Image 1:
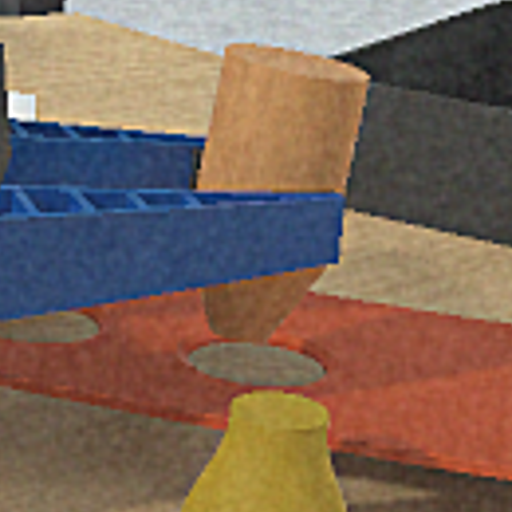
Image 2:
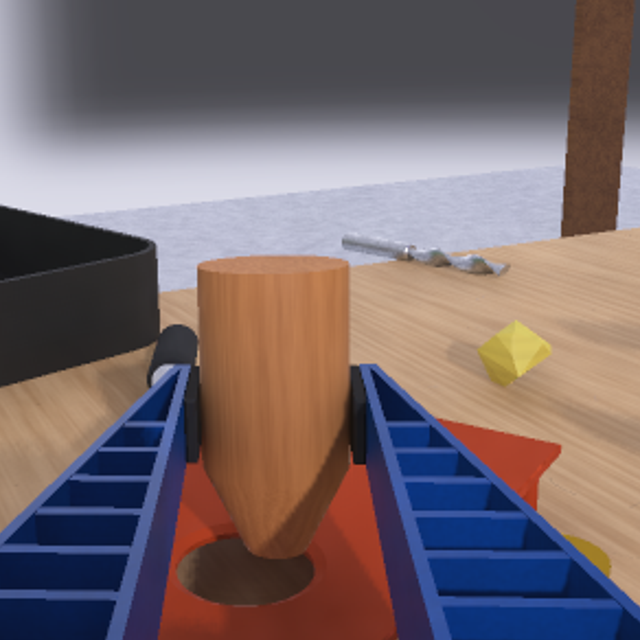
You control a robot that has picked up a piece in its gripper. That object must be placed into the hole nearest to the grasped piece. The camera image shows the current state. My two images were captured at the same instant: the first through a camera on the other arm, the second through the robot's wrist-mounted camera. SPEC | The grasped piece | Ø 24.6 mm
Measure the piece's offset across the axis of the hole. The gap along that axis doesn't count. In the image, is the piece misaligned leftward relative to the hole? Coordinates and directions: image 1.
Yes

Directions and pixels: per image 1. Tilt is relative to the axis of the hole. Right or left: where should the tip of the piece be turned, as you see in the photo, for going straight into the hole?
right

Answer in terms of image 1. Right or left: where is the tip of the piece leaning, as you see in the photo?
left

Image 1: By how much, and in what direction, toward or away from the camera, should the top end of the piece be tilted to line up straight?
3° toward the camera

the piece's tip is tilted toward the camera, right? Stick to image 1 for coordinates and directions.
yes

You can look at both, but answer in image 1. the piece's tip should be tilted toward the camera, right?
no

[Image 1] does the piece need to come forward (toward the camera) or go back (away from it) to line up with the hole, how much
back, 8 mm
